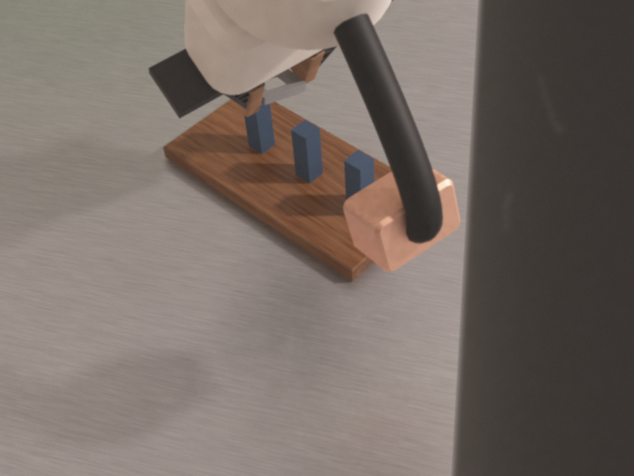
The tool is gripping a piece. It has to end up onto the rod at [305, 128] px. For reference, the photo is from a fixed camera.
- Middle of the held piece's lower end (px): [272, 87]
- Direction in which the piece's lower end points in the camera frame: [-0.01, 0.76, 0.64]
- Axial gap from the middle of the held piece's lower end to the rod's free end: 23.9 mm
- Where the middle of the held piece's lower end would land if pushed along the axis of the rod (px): [276, 124]

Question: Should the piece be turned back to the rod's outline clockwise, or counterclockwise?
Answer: counterclockwise

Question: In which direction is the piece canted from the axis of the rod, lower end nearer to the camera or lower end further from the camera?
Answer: Nearer

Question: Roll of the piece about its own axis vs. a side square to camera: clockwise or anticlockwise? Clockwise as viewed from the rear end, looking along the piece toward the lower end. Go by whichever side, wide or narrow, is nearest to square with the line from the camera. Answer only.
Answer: Anticlockwise

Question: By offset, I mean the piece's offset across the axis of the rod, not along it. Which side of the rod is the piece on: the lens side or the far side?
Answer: the far side

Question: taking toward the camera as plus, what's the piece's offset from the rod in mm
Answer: -5.7 mm

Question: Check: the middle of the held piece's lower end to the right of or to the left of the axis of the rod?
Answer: Left

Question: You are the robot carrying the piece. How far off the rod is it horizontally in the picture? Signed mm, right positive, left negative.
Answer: -14.2 mm
